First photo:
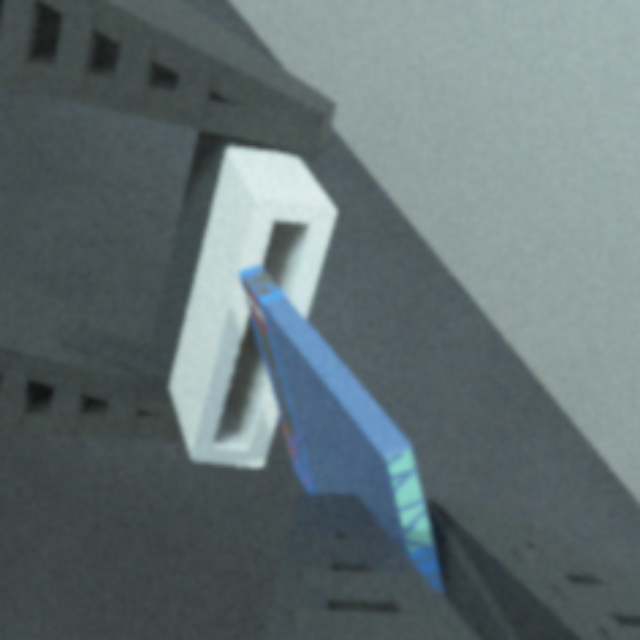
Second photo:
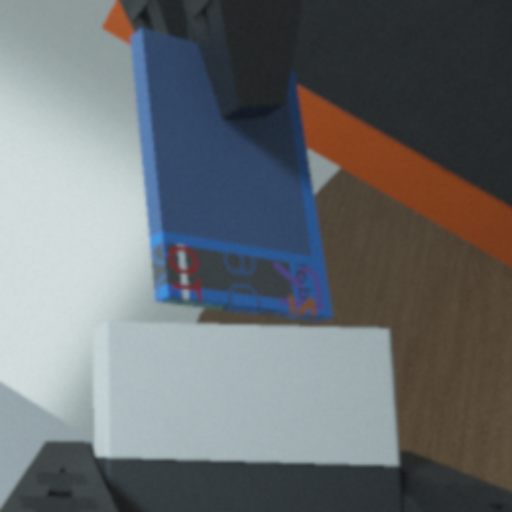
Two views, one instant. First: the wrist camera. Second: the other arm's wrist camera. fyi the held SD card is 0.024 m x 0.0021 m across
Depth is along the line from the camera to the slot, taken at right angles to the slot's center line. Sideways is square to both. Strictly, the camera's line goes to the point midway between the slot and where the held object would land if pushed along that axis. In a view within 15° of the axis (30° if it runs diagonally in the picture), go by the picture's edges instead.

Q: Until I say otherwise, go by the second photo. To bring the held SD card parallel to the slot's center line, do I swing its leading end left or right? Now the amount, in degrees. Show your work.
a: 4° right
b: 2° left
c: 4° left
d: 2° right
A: Leading end at (248, 310)
20 mm back along its center line: (227, 144)
If it were straight, that would be at (240, 138)
The difference has a component of 14.1 px left
At about 9.17 px/mm, that's 14.1 / 9.17 = 1.5 mm
Its back end leans asin(1.5 / 20) = 4° that way, so its leading end points right
=> c
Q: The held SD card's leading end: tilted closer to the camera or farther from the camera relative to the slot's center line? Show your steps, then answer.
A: Leading end at (248, 310)
20 mm back along its center line: (227, 144)
If it were straight, that would be at (240, 138)
The difference has a component of 4.5 px farther from the camera
At about 2.88 px/mm, that's 4.5 / 2.88 = 1.6 mm
Its back end leans asin(1.6 / 20) = 5° that way, so its leading end points closer to the camera
=> closer
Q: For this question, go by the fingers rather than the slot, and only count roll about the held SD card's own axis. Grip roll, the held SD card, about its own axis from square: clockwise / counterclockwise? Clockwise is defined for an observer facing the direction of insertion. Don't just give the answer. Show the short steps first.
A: Across its leading end, its midline runs from (241, 313) to (255, 308)
Square in the fingers, that would run from (243, 313) to (252, 308)
So it's rolled about 21° counterclockwise
=> counterclockwise
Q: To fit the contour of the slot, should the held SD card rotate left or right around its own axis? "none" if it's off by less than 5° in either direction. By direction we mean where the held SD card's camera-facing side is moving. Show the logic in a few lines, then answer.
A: Across its leading end, its midline runs from (241, 313) to (255, 308)
Matched to the slot, that would run from (245, 313) to (251, 308)
So it's rolled about 27° right
=> left
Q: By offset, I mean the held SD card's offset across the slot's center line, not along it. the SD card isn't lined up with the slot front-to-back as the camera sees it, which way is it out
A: back, away from the camera
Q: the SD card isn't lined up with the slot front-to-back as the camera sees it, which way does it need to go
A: forward, toward the camera
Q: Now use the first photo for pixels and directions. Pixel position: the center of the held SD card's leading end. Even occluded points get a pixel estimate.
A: (277, 370)
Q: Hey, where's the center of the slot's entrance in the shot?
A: (260, 340)
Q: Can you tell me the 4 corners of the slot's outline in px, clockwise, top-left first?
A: (273, 221), (310, 225), (247, 449), (214, 445)
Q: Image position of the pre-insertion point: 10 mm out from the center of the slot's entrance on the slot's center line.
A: (285, 394)
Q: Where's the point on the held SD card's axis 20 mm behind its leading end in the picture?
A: (361, 487)
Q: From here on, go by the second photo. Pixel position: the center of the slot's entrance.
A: (236, 330)
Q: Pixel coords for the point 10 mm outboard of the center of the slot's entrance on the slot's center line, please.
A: (232, 239)
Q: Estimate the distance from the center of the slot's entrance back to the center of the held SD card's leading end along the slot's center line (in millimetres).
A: 2.4
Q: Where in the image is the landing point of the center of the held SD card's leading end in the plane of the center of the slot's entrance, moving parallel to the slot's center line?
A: (248, 332)
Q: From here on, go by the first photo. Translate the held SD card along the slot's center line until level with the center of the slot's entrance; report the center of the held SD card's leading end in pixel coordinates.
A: (271, 358)
